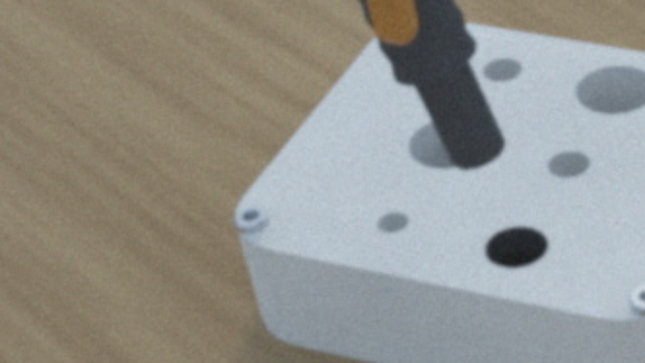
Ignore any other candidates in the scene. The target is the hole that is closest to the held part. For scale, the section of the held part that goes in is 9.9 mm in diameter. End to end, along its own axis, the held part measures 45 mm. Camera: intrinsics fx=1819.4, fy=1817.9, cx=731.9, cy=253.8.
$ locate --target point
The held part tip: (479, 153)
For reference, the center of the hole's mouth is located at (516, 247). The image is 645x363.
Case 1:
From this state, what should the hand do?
Swing the held part's top 14° to the right and 7° toward the viewer, pivoting on its tip. Move the held part 3.7 mm to the right and 3.4 mm toward the viewer. Then slide it straight in.
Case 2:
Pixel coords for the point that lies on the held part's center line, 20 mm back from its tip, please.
(433, 56)
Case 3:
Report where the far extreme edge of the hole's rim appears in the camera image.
(513, 226)
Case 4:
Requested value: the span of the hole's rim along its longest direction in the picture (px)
65 px
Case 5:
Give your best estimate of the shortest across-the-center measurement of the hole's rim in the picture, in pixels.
42 px
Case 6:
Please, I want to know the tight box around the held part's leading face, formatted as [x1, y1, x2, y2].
[453, 136, 505, 170]
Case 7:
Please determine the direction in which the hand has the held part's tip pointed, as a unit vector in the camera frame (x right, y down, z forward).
[0.29, 0.76, 0.58]
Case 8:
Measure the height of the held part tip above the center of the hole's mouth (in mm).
19.0 mm
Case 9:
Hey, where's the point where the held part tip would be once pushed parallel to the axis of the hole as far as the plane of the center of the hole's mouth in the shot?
(493, 238)
